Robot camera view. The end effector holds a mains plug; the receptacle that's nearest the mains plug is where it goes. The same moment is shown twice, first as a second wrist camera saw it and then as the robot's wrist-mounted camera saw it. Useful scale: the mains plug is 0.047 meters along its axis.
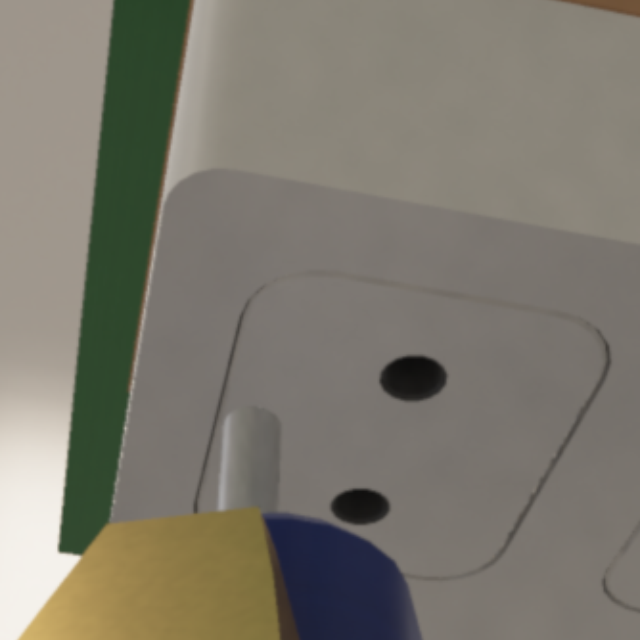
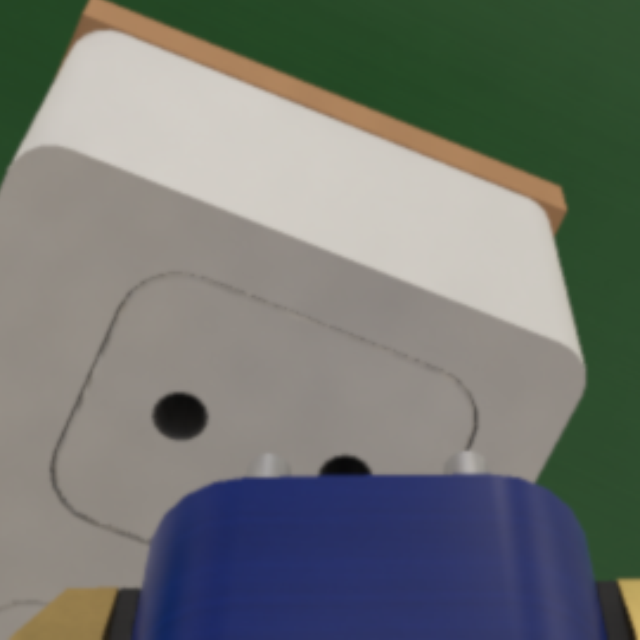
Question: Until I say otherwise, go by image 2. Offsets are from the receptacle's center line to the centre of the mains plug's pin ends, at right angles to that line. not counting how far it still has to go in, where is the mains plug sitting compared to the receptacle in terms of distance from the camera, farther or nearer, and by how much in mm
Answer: nearer, 7.6 mm

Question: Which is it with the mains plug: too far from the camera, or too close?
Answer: Too close to the camera, 7.6 mm.

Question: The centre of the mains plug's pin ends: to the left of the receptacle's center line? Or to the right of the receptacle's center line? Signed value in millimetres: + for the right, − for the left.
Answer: 10.7

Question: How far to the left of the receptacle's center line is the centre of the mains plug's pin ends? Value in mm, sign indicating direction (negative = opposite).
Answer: -10.7

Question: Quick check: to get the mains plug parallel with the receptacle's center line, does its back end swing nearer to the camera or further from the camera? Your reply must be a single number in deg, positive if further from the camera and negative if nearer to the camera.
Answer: -1

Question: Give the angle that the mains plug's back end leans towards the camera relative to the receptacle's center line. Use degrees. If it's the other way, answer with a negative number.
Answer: -1

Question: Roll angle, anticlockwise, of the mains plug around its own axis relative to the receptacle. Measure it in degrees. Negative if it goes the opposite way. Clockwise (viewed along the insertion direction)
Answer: 24

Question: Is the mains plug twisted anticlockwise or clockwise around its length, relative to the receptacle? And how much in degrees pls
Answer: 24 deg anticlockwise
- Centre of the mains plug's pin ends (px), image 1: [280, 498]
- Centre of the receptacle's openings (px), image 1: [385, 446]
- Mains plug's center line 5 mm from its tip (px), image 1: [278, 547]
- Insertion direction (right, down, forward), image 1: [0.05, -0.76, 0.64]
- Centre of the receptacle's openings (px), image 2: [263, 447]
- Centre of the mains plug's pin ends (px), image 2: [367, 468]
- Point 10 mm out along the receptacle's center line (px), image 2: [256, 506]
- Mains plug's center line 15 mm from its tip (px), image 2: [368, 573]
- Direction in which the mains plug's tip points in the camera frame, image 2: [-0.02, -0.28, 0.96]
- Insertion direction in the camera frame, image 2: [-0.01, -0.27, 0.96]
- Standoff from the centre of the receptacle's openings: 13.8 mm
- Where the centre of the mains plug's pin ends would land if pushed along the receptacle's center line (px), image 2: [367, 389]
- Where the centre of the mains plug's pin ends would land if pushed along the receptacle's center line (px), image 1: [287, 375]
